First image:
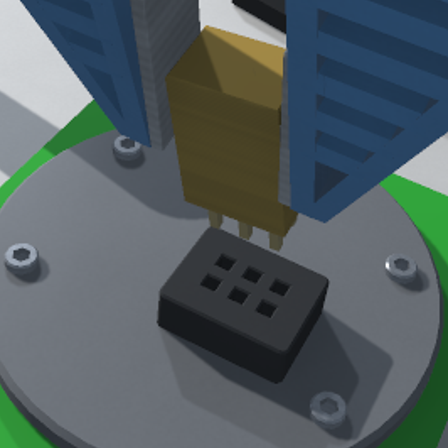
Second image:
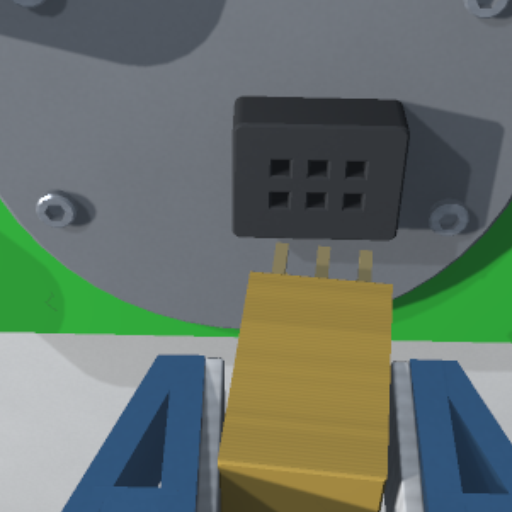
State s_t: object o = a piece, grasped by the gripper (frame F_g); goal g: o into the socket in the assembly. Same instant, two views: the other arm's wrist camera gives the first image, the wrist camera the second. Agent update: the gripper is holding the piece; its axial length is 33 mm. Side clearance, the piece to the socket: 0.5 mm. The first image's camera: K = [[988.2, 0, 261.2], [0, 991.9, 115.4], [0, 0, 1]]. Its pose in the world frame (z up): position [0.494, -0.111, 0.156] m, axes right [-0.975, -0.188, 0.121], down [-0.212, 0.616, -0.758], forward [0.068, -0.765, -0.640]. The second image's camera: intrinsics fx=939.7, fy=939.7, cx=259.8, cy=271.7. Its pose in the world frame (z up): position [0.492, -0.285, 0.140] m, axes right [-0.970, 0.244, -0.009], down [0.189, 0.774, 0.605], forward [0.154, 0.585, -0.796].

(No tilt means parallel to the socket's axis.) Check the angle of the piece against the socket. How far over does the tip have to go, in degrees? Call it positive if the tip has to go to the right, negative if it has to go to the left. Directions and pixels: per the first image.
-9°

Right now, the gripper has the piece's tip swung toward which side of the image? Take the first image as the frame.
Right
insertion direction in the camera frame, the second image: [0.01, -0.60, 0.80]
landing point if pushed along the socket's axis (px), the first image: [242, 291]
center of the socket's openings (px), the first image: [246, 285]
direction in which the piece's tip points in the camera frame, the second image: [0.12, -0.72, 0.68]

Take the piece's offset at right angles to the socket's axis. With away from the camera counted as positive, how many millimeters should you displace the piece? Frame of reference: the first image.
1.4 mm

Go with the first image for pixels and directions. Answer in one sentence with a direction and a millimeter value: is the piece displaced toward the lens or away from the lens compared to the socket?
It is displaced 1.4 mm toward the lens.
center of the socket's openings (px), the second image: [317, 185]
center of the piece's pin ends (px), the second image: [322, 265]

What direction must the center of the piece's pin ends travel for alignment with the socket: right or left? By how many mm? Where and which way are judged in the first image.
right, 0.5 mm
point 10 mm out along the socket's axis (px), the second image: [321, 227]
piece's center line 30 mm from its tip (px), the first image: [241, 80]
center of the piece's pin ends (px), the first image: [253, 222]

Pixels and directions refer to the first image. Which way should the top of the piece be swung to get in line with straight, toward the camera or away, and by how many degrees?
Away from the camera, 7°
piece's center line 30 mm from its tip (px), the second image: [301, 477]
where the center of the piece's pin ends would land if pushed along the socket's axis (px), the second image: [317, 194]
